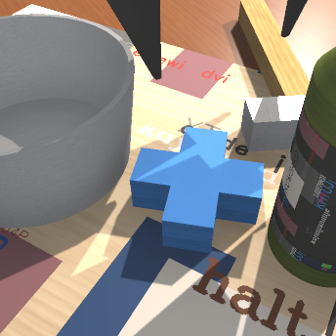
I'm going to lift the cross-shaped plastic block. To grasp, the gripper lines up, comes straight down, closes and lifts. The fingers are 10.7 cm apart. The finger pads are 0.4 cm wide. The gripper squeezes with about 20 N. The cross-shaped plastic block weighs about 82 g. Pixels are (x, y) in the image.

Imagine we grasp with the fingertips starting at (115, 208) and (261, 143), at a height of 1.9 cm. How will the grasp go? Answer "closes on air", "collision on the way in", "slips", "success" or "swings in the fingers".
success
